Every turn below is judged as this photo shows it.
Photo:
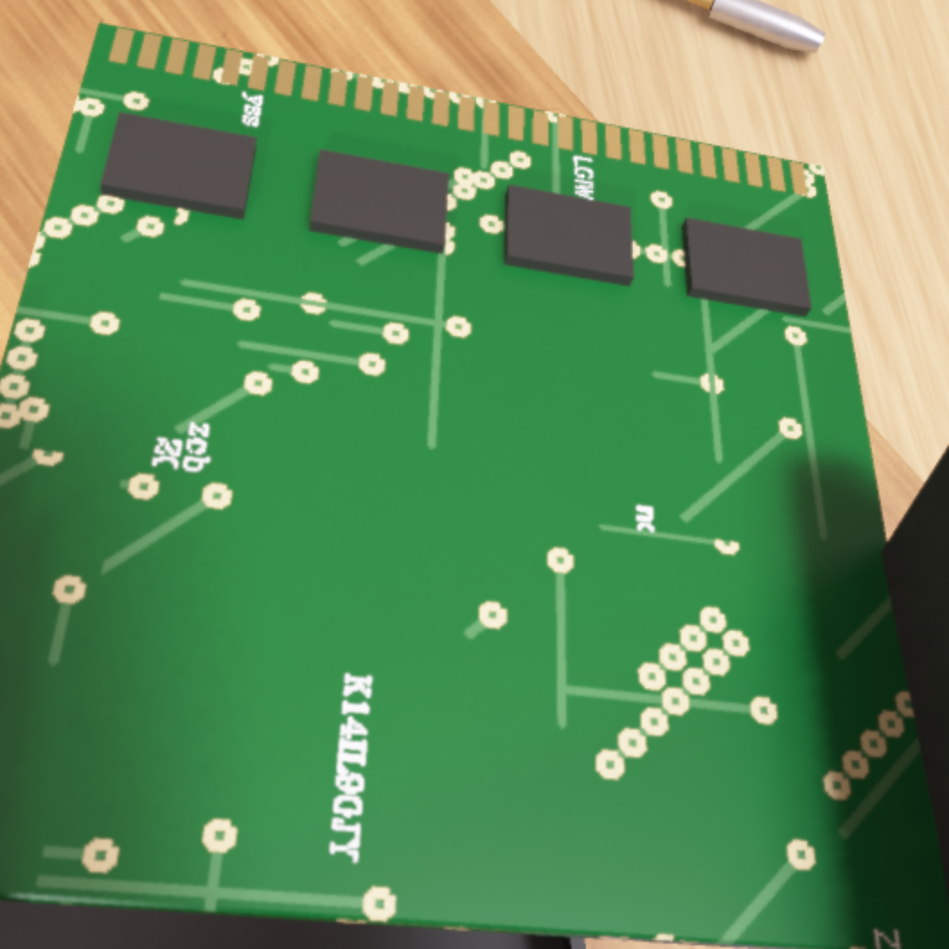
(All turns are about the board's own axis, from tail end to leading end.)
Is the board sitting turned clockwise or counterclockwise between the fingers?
Clockwise
